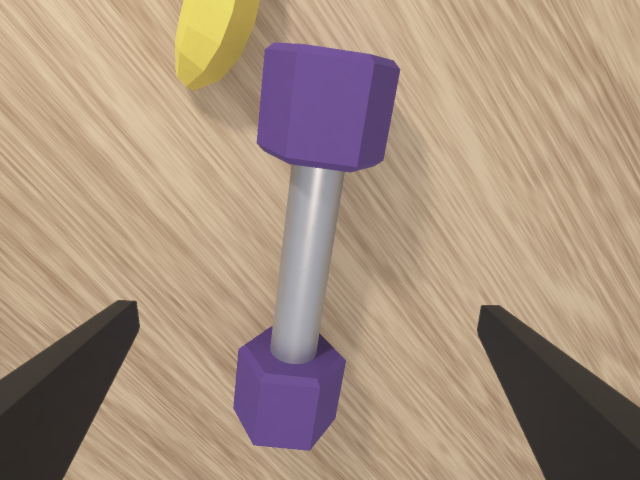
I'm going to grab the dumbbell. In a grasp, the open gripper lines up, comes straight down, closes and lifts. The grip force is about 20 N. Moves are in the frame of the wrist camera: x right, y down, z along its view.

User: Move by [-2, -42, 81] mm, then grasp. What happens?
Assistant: It swings in the fingers, since they grip too far from its center of mass.
